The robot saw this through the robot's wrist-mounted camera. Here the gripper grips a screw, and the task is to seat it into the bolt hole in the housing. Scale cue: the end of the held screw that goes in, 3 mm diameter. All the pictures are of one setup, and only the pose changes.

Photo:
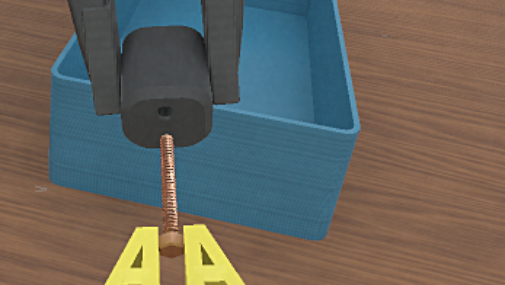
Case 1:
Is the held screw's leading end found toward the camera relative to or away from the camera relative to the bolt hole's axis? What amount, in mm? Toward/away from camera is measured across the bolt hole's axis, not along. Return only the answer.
0 mm
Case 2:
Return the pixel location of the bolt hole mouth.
[165, 113]
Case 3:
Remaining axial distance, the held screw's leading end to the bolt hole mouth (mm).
7 mm

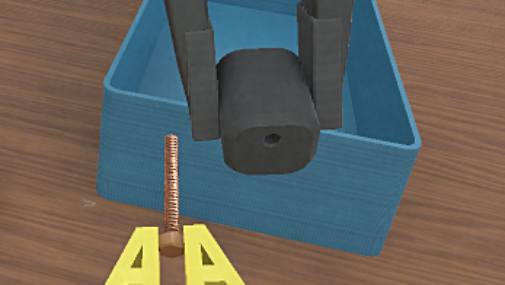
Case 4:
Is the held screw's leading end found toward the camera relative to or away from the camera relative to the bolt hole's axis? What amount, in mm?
Toward, 5 mm
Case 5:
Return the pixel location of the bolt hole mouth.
[272, 140]
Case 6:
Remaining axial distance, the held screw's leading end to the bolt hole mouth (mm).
0 mm

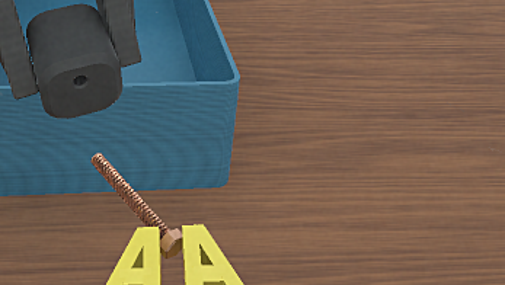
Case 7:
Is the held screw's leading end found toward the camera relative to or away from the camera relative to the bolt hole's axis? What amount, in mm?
Toward, 5 mm
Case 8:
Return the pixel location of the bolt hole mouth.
[80, 82]
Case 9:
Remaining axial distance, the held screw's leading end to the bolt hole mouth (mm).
28 mm
